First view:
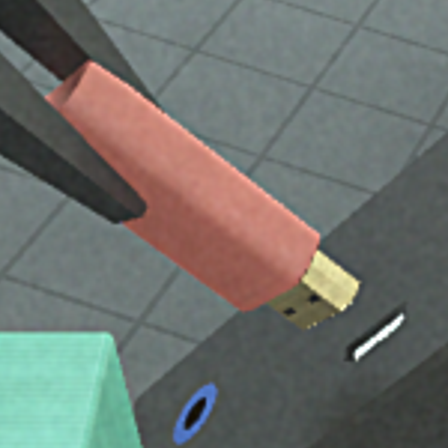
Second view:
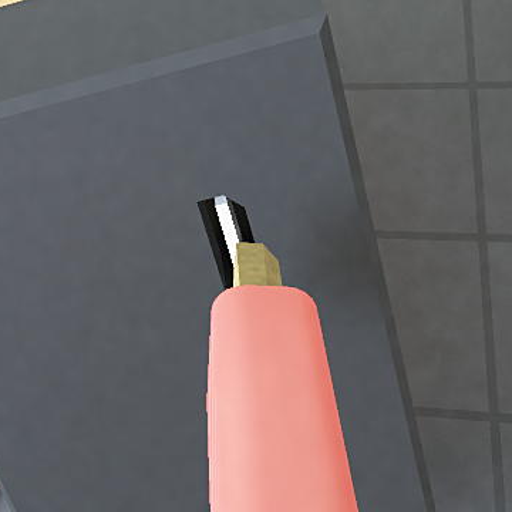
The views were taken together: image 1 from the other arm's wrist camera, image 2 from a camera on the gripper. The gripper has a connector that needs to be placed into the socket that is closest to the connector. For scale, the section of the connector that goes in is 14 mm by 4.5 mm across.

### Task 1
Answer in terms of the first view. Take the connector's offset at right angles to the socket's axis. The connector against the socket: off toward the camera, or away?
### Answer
toward the camera
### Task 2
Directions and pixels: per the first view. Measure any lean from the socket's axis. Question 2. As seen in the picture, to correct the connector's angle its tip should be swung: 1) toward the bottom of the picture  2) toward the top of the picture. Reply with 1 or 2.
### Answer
2
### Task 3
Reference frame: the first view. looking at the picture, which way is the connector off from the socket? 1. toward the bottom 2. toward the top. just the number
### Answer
1
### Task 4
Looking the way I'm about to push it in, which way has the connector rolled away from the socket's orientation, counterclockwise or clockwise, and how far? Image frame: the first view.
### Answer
Clockwise, 17°.
